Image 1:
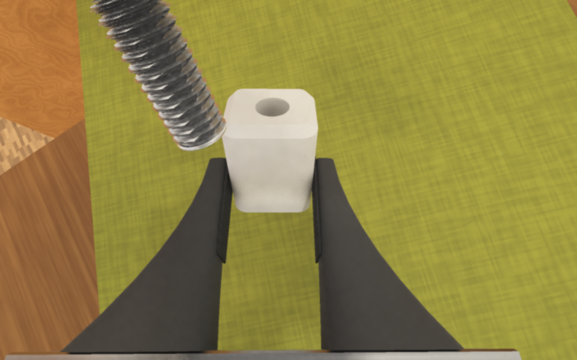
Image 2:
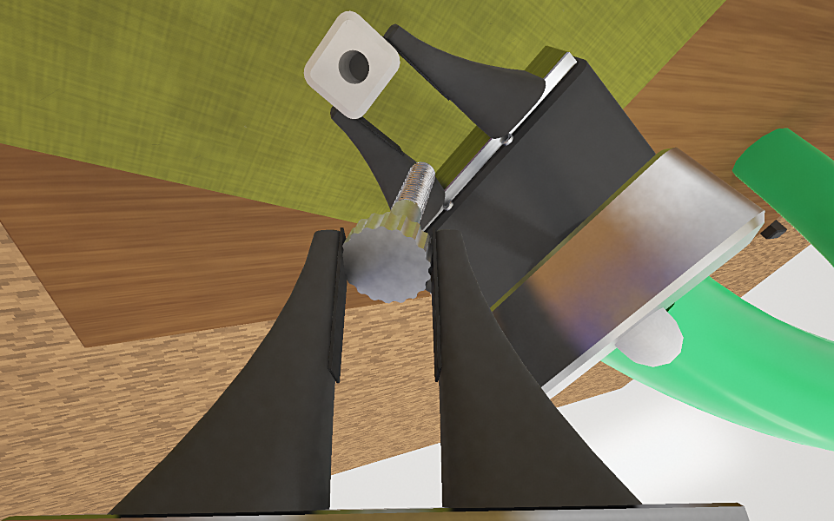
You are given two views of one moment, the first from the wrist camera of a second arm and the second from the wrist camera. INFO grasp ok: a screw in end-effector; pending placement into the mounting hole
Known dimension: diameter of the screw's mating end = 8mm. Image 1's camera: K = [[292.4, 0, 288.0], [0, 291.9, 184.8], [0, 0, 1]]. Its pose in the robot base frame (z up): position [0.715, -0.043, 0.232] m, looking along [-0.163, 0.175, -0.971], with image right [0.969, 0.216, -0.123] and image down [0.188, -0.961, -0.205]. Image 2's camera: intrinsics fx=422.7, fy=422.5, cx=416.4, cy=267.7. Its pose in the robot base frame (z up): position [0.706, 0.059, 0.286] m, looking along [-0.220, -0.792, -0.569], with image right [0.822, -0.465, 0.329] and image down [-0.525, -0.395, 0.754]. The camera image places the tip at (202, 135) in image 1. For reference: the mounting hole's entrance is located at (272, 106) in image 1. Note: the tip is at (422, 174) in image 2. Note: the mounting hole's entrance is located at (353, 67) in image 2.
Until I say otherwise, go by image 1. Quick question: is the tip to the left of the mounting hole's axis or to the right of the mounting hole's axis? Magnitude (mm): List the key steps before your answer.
Tip at (202, 135), mounting hole at (272, 106)
Gap along the axis ≈ 16.5 mm
Pushed straight in, it lands at (220, 205)
Its miss has a component of 60.3 px to the left
Scale that way ≈ 4.41 px/mm
Offset = 60.3 / 4.41 = 13.7 mm
=> Left, 13.7 mm
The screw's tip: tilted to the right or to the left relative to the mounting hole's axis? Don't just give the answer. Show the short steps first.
Tip at (202, 135)
10 mm back along its center line: (166, 70)
If it were straight, that would be at (185, 69)
The difference has a component of 20.7 px to the left
At about 8.39 px/mm, that's 20.7 / 8.39 = 2.5 mm
Its rear end leans asin(2.5 / 10) = 14° that way, so its tip points to the right
=> Right
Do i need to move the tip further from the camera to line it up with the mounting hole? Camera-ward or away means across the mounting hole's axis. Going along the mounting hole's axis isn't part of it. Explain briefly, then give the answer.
Tip at (202, 135), mounting hole at (272, 106)
Gap along the axis ≈ 16.5 mm
Pushed straight in, it lands at (220, 205)
Its miss has a component of 90.8 px nearer to the camera
Scale that way ≈ 2.81 px/mm
Offset = 90.8 / 2.81 = 32.3 mm
=> Yes
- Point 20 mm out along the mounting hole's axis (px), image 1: (269, 26)
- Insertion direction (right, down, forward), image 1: [-0.01, 0.68, 0.73]
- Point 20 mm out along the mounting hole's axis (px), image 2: (346, 67)
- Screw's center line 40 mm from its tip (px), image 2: (394, 244)
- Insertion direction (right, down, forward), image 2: [-0.03, -0.43, 0.90]
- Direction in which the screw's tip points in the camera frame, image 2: [0.17, -0.57, 0.80]
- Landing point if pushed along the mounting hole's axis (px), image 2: (420, 162)
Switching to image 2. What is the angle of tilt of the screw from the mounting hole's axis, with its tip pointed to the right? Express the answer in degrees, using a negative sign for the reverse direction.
12
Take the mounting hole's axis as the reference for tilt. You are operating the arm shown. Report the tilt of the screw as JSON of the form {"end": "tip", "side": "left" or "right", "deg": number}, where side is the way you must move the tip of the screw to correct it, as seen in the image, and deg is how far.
{"end": "tip", "side": "left", "deg": 12}
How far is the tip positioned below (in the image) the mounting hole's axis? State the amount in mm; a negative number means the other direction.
28.7
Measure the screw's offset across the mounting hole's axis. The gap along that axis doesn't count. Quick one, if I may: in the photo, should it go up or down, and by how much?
Up, 28.7 mm
